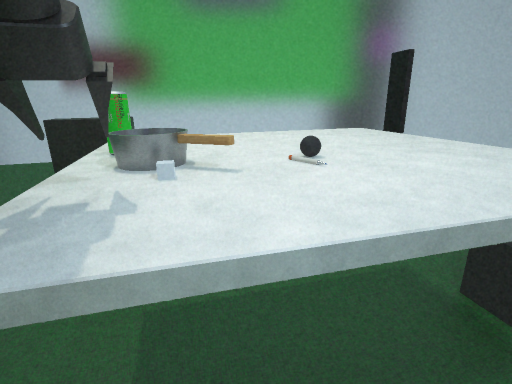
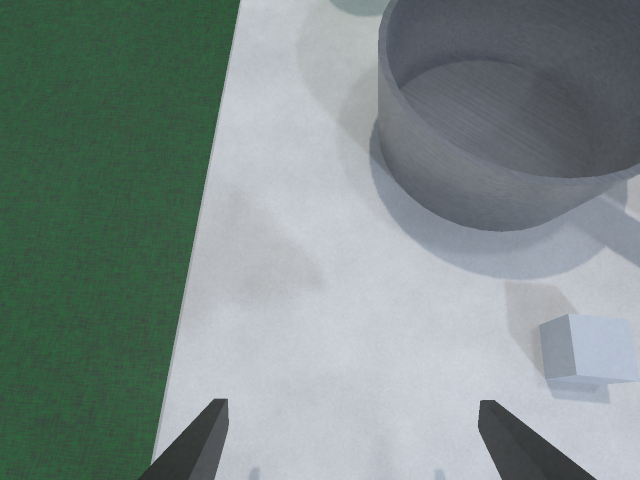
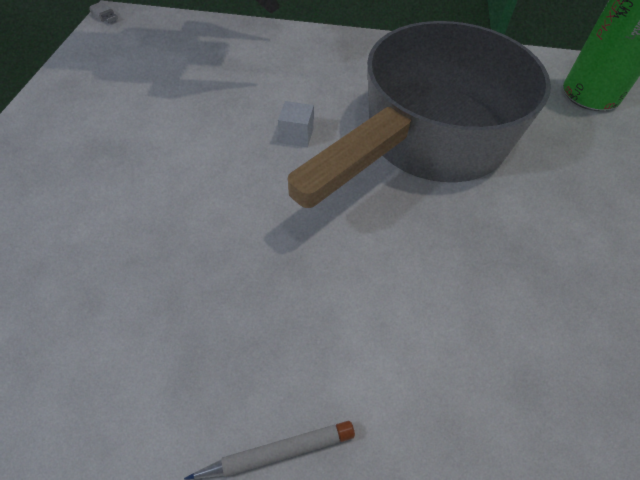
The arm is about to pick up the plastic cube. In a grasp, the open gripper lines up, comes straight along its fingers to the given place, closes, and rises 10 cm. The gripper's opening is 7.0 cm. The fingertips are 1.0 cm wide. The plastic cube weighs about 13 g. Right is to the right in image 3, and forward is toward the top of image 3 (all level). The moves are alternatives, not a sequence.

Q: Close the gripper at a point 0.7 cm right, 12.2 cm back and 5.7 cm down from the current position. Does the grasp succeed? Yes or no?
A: Yes

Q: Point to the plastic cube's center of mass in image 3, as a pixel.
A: [296, 124]

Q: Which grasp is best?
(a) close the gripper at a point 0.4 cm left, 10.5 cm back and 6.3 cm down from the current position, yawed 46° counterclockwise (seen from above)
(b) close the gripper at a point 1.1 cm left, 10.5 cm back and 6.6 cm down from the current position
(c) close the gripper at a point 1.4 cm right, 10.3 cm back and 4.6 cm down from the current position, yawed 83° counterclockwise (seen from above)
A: (c)

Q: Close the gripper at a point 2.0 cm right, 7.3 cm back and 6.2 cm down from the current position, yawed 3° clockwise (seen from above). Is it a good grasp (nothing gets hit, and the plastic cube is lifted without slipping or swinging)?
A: No

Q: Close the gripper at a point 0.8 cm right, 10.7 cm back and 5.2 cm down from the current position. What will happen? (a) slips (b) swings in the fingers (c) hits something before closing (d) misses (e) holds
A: e

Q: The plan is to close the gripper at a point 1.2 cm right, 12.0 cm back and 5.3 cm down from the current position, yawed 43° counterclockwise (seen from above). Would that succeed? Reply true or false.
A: false

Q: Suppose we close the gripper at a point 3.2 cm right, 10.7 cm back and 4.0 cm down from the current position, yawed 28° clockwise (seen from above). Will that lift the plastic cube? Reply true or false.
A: false

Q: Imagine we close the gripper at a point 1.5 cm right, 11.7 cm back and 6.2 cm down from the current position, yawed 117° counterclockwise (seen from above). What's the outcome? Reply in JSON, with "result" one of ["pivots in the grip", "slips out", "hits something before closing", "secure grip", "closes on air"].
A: {"result": "hits something before closing"}
